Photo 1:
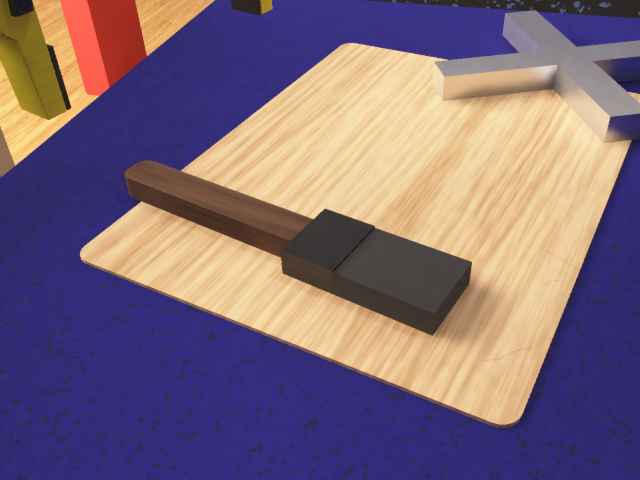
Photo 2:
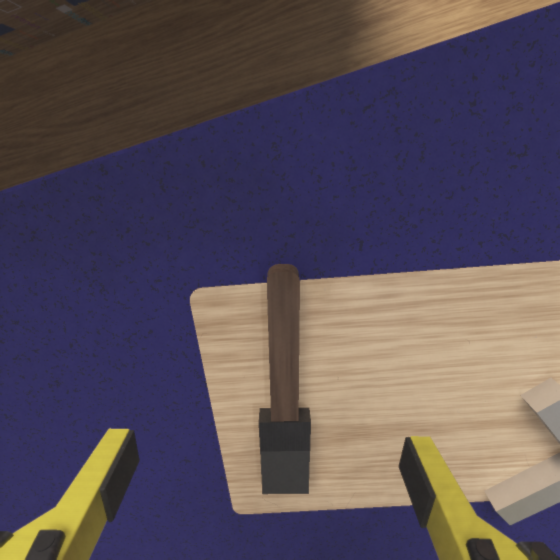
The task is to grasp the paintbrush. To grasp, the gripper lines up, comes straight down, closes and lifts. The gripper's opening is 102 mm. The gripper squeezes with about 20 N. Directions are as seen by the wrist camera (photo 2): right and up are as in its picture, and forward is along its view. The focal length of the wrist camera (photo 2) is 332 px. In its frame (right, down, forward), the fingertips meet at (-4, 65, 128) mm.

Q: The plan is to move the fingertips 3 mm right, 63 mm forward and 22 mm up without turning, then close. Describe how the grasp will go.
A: The fingers miss it, and close on air.
